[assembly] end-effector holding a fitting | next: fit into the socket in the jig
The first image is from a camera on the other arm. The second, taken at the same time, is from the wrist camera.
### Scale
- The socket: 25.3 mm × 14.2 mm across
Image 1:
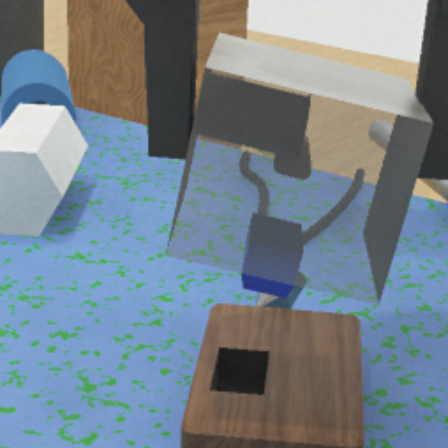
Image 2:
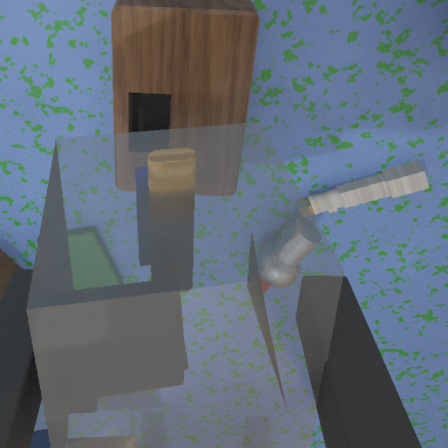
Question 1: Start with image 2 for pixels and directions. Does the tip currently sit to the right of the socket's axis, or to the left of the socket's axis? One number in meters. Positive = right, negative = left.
0.0050

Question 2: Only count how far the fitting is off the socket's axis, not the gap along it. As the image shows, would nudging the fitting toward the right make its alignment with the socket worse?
Yes

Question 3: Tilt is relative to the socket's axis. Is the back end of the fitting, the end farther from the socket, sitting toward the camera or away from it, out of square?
Toward the camera

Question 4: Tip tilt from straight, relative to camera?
5° away from the camera.

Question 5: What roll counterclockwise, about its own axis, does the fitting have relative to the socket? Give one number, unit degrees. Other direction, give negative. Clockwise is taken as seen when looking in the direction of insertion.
2

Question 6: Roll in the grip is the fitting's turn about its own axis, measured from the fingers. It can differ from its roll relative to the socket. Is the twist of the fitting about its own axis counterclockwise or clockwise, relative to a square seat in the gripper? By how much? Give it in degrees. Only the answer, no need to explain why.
0°

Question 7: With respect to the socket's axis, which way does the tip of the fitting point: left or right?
left

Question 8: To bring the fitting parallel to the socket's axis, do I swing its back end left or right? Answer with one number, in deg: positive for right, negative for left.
-9

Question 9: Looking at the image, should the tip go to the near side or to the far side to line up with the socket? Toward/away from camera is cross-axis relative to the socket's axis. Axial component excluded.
near side

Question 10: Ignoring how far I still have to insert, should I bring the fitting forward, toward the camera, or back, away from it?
I should bring it forward.
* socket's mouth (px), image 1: (240, 370)
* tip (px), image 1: (264, 280)
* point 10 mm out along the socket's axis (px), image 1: (242, 337)
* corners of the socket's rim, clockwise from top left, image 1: (219, 347), (269, 351), (263, 395), (209, 390)
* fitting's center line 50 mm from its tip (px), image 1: (313, 84)
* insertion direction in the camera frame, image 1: [-0.06, 0.87, 0.49]
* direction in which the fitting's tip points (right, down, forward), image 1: [-0.23, 0.88, 0.42]
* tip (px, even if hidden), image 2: (158, 193)
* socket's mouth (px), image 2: (149, 124)
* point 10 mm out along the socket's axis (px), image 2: (146, 143)
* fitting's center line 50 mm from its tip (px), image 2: (187, 386)
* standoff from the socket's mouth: 0.0280 m
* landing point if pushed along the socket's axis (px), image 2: (163, 130)
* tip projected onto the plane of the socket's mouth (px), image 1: (258, 376)
